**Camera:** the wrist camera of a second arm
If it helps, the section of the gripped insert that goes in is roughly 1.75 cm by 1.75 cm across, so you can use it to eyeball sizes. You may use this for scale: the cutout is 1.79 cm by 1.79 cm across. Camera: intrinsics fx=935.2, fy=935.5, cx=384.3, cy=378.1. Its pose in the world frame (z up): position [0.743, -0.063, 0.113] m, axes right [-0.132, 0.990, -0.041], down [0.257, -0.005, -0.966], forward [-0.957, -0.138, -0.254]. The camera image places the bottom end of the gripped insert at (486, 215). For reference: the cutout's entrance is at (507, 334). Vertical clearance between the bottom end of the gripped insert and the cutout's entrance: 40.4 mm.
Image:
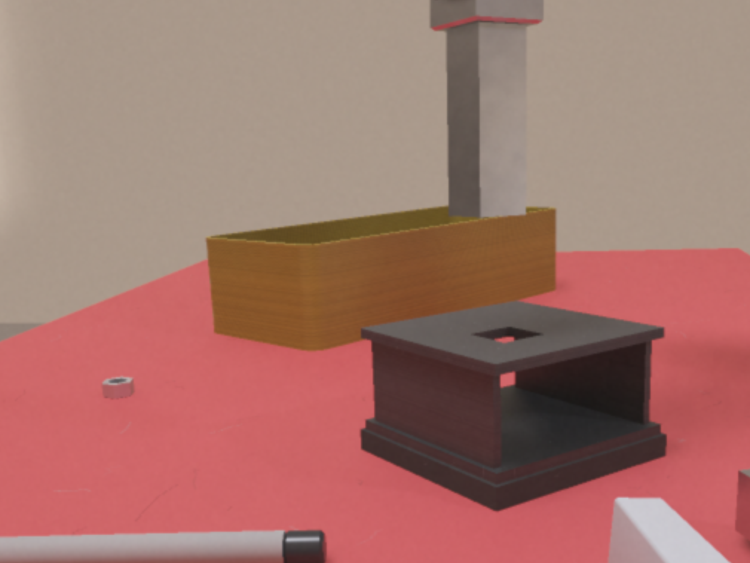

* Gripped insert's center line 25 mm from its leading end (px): (486, 133)
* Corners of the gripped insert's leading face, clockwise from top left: (448, 215), (493, 213), (526, 214), (480, 217)
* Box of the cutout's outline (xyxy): [469, 326, 545, 342]
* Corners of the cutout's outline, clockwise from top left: (469, 334), (509, 326), (545, 334), (504, 342)
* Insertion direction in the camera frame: [0.04, 0.97, 0.25]
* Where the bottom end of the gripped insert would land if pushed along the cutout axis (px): (488, 339)
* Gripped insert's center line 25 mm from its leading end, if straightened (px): (485, 133)

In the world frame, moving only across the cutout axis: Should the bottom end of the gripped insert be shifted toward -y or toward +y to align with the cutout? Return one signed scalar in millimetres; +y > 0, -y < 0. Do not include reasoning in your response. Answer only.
5.9

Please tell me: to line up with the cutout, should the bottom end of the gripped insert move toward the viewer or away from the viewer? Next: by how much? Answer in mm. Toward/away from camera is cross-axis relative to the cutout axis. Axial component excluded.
Unclear from this view: probably between 5.0 mm away and 15.0 mm away. A closer look or another angle would help.

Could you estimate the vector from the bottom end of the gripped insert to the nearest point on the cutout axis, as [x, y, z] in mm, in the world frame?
[-8.0, 5.9, 0.0]

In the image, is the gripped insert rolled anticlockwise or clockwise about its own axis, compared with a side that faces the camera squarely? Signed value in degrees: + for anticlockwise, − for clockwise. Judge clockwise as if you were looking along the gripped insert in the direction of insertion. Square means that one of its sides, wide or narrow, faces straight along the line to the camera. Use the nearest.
36

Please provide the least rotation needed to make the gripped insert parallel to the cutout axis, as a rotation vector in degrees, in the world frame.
[0, 2, 0]
